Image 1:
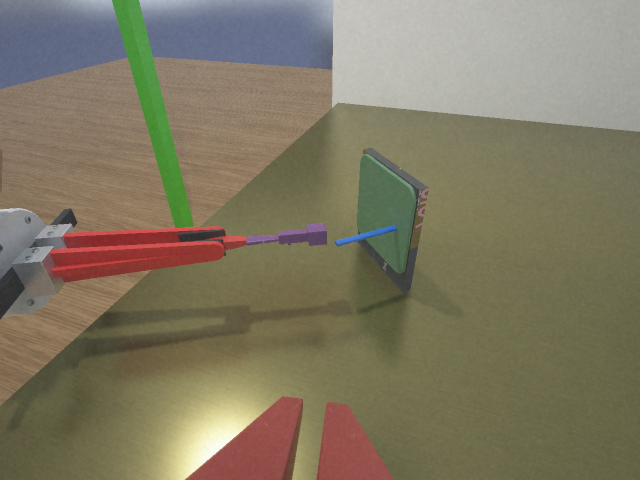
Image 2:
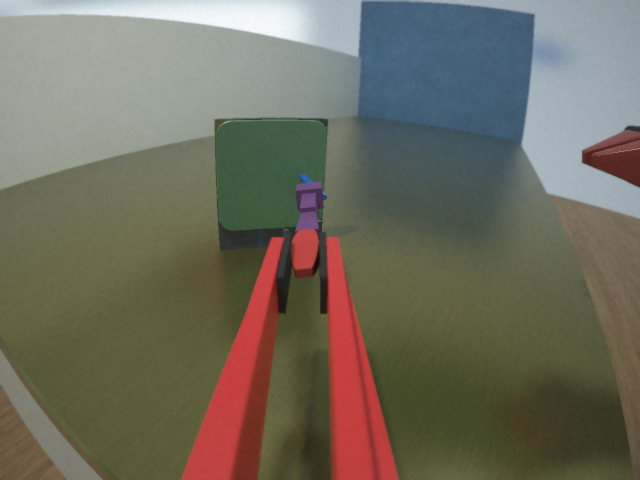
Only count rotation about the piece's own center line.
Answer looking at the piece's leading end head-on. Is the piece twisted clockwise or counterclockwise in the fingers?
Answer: Clockwise
